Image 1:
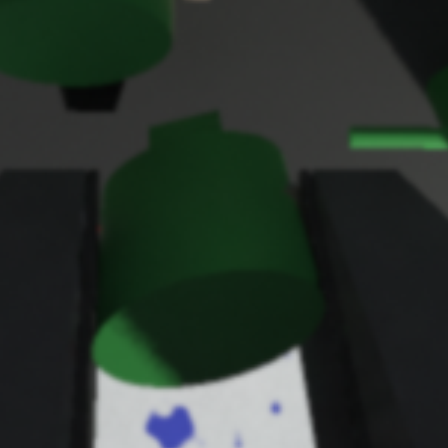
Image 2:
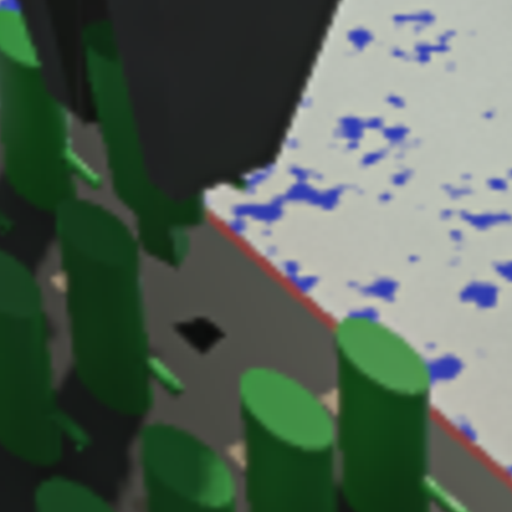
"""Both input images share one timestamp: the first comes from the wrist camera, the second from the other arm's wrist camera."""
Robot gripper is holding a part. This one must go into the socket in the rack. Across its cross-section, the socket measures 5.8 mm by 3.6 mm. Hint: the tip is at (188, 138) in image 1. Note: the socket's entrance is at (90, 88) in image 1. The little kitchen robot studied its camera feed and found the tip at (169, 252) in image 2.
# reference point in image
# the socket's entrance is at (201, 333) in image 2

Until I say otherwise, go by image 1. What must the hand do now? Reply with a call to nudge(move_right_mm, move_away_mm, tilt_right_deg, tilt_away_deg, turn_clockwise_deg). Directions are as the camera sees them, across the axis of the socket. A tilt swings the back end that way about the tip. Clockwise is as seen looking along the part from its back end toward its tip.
nudge(-7.1, -1.0, -1, 4, 14)
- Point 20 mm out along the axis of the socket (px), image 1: (71, 218)
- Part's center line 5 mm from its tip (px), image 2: (162, 217)
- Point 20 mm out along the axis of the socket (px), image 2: (189, 185)
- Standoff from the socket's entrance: 5.3 mm
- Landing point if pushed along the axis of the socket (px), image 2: (172, 290)
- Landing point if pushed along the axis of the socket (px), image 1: (187, 107)

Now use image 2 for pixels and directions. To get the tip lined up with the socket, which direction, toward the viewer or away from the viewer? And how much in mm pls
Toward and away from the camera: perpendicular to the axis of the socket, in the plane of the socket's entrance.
Toward, 6.7 mm

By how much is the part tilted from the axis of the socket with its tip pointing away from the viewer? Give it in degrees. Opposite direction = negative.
0.9
